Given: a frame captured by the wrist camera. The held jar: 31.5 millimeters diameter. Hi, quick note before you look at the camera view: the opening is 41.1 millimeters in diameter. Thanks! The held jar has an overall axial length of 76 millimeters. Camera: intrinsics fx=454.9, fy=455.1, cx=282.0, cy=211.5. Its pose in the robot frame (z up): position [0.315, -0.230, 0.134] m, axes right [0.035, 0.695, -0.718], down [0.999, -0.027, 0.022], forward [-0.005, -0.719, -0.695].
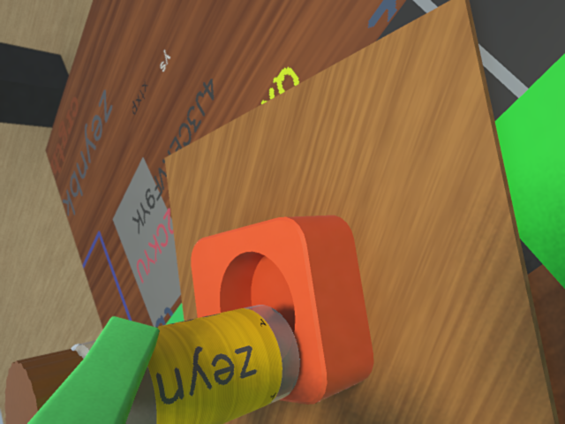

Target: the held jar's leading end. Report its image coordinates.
(270, 350)
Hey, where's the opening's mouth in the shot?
(254, 309)
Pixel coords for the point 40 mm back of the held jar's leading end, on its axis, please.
(165, 383)
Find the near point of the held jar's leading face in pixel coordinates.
(297, 344)
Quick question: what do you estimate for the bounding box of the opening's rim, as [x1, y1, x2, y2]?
[219, 251, 295, 368]
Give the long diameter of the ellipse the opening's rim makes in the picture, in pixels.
118 px
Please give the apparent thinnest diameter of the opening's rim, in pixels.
73 px
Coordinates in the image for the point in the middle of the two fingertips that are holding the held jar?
(119, 388)
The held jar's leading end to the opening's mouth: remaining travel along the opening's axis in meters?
0.000 m
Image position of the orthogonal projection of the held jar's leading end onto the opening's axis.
(253, 309)
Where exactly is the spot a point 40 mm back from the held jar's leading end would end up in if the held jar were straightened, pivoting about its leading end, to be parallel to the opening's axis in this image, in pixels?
(165, 383)
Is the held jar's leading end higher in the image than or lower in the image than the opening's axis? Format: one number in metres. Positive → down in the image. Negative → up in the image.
0.015
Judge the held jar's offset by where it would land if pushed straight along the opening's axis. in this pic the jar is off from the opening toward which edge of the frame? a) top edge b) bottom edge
b
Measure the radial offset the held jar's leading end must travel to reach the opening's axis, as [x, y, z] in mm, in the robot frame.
[-12.9, -8.2, 0.0]
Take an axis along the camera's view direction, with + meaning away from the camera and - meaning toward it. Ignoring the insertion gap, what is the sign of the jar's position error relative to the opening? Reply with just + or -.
-
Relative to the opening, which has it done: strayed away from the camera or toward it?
toward
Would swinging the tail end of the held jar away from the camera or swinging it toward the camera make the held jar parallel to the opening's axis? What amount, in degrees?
0 degrees
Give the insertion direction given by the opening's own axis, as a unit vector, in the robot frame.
[0.00, 0.00, -1.00]
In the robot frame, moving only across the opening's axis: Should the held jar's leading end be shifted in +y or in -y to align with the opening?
-y
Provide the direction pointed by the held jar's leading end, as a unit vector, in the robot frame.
[0.00, 0.00, -1.00]
